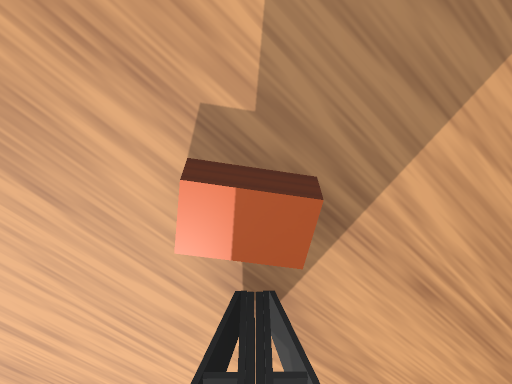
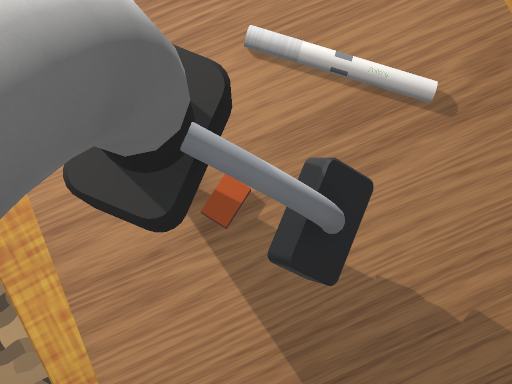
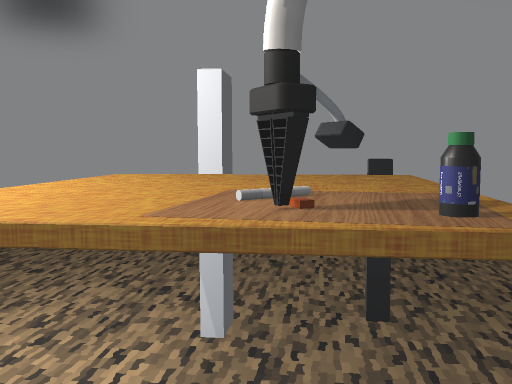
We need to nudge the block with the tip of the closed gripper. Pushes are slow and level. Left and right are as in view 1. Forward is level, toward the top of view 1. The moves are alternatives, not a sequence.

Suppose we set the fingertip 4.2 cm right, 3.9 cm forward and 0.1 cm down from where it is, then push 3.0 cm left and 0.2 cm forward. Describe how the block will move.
It slides, and turns counterclockwise by about 10° (seen from above).

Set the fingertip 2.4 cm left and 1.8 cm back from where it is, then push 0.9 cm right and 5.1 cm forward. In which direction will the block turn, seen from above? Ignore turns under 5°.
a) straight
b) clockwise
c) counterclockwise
b

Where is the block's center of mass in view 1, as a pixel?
(246, 214)

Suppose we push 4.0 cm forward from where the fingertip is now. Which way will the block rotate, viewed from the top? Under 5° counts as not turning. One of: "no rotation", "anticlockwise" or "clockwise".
anticlockwise

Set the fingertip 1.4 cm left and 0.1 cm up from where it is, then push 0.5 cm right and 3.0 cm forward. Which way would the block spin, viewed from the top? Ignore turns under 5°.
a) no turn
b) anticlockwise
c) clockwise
c

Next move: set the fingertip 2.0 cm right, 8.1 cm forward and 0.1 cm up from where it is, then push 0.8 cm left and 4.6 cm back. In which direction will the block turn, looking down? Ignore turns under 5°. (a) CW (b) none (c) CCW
a

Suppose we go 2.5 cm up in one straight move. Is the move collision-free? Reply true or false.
true

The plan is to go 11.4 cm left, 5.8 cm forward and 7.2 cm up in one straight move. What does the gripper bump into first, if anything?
Nothing
